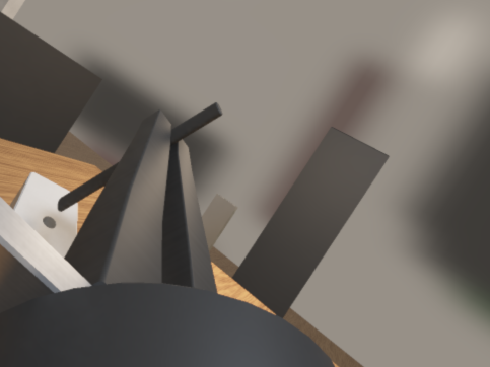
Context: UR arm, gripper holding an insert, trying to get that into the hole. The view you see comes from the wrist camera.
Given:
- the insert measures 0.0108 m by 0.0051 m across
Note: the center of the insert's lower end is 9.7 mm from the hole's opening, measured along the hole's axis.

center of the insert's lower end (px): [61, 204]
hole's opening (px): [49, 222]
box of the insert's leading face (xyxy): [57, 197, 65, 211]
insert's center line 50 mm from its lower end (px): [147, 152]
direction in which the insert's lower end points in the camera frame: [-0.83, 0.51, 0.23]
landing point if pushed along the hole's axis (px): [50, 221]
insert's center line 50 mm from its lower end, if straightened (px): [118, 116]
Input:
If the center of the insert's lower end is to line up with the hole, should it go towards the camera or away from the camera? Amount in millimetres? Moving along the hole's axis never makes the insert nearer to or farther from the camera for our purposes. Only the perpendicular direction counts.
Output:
towards, 1.1 mm
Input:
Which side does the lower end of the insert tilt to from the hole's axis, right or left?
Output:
left
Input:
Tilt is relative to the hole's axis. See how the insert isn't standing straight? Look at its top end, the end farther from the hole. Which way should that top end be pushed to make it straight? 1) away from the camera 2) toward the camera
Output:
1
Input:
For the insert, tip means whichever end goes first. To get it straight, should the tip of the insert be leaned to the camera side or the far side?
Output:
Lean it 18.0° to the camera side.
